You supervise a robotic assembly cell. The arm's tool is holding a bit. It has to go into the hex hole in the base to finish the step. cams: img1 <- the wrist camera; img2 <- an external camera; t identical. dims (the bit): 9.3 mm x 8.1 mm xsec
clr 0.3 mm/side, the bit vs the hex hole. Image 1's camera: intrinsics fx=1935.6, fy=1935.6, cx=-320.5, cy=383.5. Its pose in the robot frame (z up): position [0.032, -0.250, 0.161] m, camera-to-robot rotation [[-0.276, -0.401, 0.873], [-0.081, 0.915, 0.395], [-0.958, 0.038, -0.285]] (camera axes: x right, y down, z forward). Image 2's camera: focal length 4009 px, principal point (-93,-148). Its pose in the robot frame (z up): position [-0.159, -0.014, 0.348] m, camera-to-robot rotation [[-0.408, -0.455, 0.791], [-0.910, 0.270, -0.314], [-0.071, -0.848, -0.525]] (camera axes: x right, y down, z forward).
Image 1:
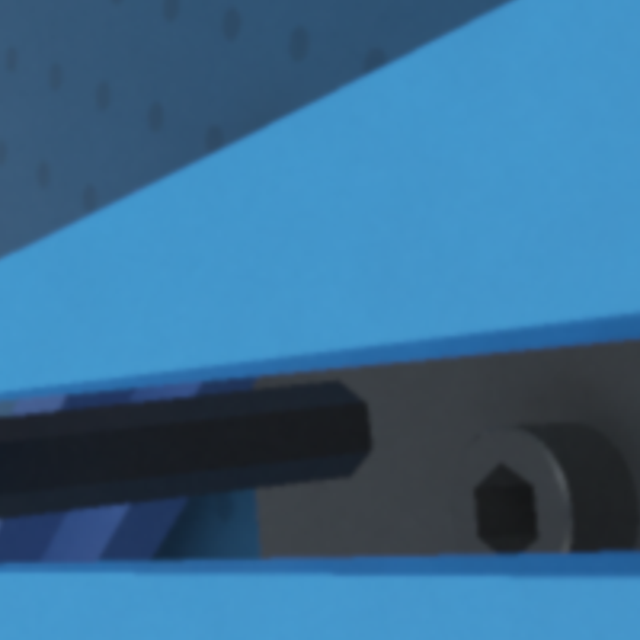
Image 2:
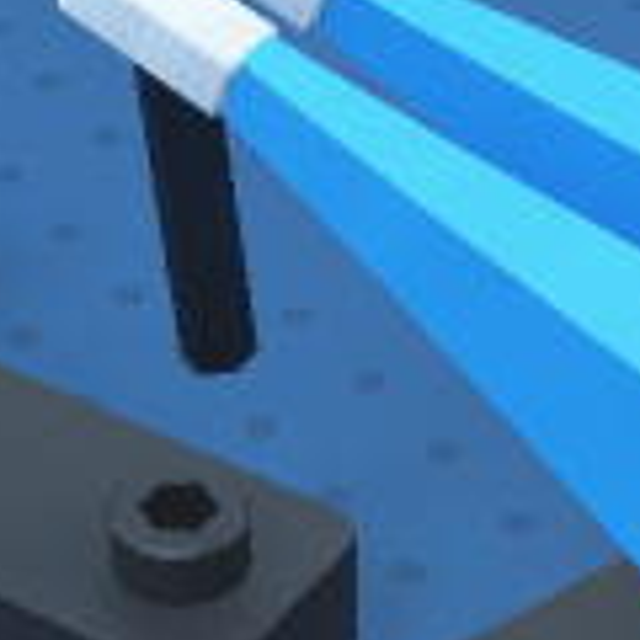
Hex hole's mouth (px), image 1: (505,512)
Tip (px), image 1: (350,427)
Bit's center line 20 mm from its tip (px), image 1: (155,450)
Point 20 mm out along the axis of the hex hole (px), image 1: (327,524)
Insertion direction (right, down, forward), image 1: [0.96, -0.04, 0.29]
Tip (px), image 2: (219,355)
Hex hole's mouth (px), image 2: (178,507)
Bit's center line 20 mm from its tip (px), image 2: (198,220)
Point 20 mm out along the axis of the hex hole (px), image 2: (172,375)
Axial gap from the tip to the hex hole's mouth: 0.0170 m
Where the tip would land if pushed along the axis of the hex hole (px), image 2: (224,466)
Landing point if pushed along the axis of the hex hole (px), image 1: (500,420)
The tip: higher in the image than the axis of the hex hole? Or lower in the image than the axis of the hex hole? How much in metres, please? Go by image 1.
Higher, 0.0090 m
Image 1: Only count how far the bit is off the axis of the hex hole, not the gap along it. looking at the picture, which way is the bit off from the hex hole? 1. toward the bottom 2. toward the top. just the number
2
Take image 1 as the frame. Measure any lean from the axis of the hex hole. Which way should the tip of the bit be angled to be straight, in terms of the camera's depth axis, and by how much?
Away from the camera, 4°
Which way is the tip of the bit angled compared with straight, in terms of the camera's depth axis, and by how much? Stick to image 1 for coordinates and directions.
Toward the camera, 4°
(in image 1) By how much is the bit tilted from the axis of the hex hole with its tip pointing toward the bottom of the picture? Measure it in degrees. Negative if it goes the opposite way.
-3
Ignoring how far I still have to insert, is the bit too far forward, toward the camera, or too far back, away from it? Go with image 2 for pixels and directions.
It's too far back.
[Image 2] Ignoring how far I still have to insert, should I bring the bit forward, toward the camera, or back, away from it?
I should bring it forward.
